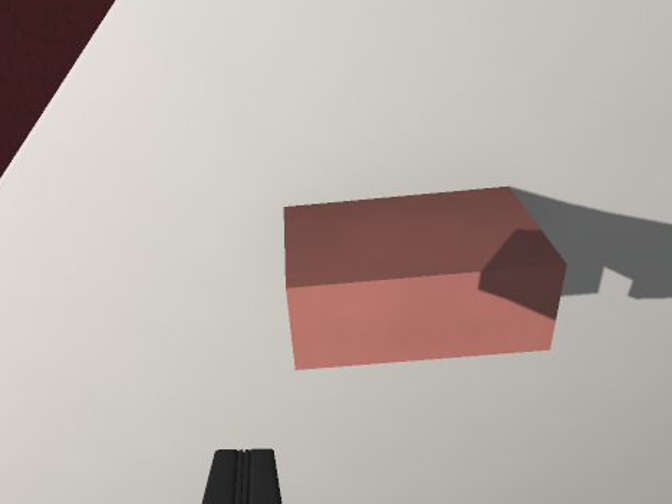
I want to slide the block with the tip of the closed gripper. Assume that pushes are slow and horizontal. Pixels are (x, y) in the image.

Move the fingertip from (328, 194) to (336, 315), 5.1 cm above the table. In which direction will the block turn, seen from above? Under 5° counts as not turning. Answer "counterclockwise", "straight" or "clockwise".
counterclockwise
